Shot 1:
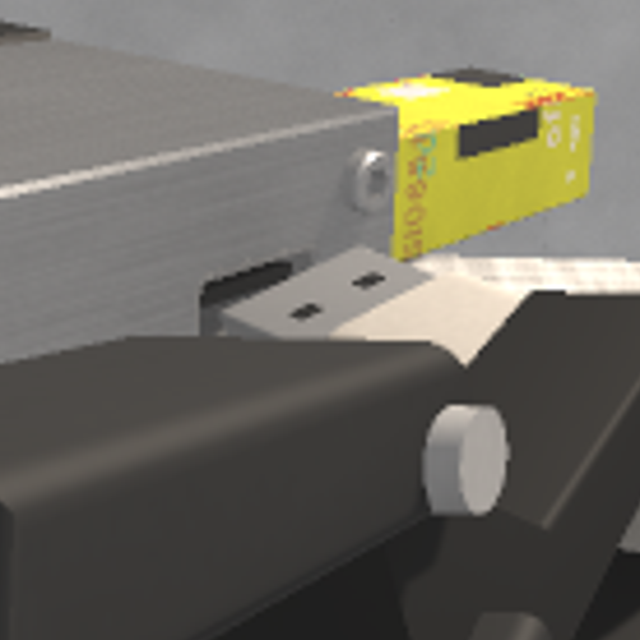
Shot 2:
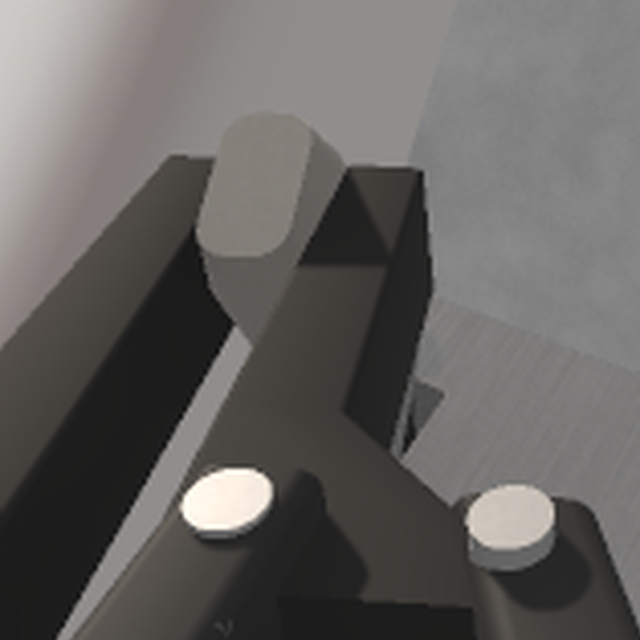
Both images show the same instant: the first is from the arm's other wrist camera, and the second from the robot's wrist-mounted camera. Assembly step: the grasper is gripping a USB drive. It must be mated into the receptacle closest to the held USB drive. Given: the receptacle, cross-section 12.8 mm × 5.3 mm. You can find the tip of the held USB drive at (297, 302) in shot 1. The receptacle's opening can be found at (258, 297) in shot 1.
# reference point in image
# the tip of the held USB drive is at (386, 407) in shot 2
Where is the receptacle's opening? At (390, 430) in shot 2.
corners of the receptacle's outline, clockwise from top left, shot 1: (200, 283), (314, 247), (311, 310), (198, 351)
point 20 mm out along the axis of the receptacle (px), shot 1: (498, 349)
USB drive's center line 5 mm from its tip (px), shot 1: (339, 319)
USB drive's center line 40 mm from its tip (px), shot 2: (274, 215)
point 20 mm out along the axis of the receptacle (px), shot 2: (385, 288)
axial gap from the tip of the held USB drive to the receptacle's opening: 3.3 mm
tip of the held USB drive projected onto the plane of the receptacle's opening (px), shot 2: (387, 429)
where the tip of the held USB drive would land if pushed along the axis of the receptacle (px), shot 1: (258, 293)
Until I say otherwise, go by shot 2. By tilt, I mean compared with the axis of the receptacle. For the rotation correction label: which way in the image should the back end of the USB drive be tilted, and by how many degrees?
Right, 10.7°
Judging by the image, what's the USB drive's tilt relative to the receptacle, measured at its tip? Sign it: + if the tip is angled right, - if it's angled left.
10.7°
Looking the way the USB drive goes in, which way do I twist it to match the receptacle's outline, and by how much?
Clockwise, 18.0°
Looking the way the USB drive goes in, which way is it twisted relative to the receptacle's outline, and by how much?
Counterclockwise, 18.0°
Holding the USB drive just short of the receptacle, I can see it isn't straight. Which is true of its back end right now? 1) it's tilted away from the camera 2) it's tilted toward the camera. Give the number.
2
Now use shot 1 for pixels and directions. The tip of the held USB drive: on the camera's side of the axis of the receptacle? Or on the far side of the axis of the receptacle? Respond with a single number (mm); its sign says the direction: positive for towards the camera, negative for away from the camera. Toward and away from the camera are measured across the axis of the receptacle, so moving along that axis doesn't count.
0.1
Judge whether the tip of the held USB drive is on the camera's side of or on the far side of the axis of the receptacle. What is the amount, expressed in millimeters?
camera's side, 0.1 mm
